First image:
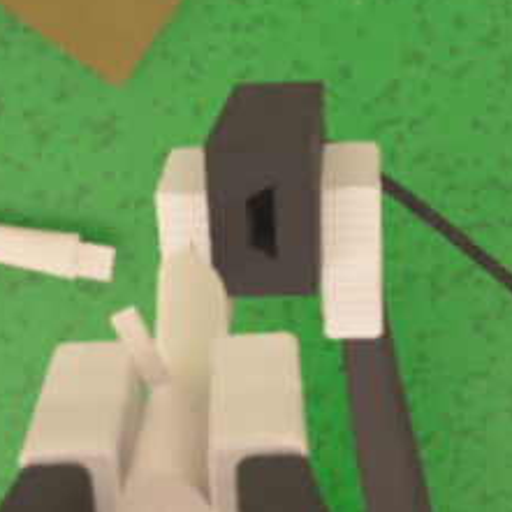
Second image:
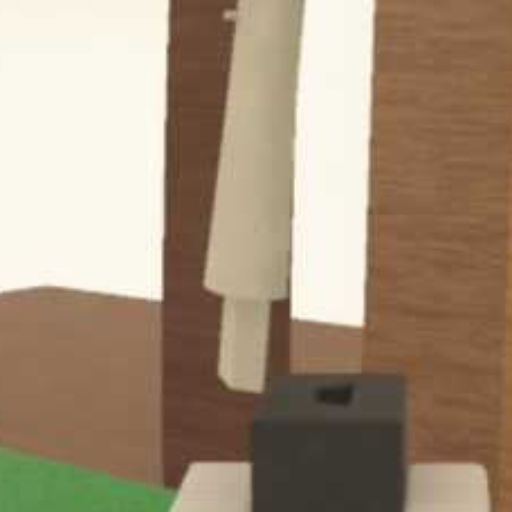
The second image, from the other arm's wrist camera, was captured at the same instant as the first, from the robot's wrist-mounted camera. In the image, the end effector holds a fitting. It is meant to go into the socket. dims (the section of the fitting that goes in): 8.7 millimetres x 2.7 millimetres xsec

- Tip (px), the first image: [195, 266]
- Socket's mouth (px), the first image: [260, 223]
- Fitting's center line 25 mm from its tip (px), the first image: [187, 340]
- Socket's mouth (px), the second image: [333, 394]
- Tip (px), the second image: [238, 382]
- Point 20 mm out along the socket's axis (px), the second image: [331, 196]
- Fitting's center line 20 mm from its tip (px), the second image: [255, 177]
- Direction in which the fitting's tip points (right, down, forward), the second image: [-0.10, 0.99, 0.14]
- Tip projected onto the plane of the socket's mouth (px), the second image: [238, 404]
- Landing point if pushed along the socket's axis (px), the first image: [197, 260]
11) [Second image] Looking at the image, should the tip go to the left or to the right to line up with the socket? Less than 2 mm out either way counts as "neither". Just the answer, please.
Right
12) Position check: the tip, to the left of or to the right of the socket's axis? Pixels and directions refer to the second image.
Left
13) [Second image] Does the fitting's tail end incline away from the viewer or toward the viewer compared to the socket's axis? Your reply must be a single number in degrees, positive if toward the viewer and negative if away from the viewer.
+1
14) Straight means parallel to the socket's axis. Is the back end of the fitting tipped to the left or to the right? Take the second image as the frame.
right
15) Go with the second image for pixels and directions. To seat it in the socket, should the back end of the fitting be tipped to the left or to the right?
left
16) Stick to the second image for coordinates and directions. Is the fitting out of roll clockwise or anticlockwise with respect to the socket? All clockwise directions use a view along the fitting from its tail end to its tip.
Anticlockwise
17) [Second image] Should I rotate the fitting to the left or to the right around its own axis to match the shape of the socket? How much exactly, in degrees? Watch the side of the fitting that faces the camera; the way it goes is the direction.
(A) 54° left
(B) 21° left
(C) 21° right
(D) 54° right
B
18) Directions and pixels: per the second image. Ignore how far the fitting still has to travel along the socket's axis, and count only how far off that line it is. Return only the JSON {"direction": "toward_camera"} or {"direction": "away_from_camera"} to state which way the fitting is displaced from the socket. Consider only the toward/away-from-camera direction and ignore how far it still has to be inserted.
{"direction": "toward_camera"}
